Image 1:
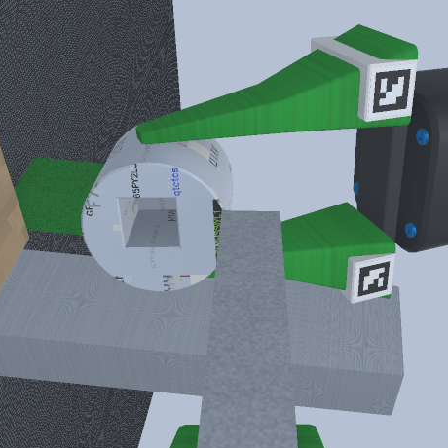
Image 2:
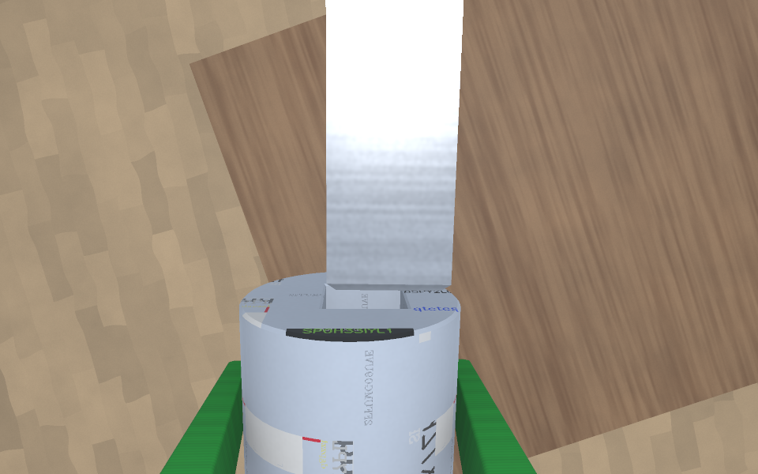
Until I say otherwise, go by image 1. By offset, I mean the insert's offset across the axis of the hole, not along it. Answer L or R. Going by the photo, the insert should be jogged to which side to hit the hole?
L
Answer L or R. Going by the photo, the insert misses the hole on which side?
R
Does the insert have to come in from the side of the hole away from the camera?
No
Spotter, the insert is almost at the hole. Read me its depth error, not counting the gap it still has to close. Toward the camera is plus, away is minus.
+8.1 mm
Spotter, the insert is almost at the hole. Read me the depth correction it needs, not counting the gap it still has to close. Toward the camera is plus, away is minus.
-8.1 mm
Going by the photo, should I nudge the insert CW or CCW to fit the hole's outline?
Nudge it 1.8° CCW.
